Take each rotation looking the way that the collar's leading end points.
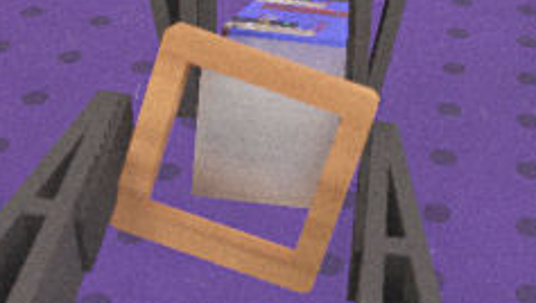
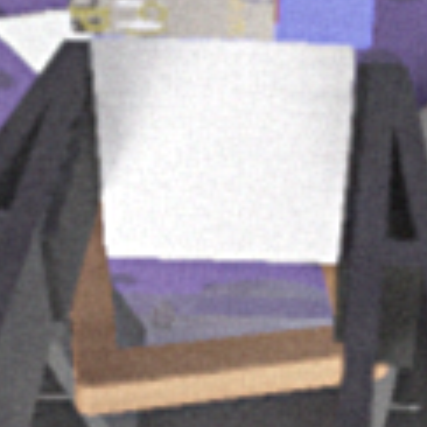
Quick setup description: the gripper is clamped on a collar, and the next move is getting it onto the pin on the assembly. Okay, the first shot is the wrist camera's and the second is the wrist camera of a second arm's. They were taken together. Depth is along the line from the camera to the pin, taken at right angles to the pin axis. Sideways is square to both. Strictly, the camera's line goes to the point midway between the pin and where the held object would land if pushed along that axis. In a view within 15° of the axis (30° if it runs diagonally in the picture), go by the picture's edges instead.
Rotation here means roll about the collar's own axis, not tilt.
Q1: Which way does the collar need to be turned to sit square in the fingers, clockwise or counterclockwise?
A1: Counterclockwise
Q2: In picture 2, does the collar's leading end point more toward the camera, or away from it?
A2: Toward
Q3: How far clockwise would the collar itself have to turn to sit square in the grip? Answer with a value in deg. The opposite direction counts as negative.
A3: -13
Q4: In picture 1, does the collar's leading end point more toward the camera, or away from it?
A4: Away
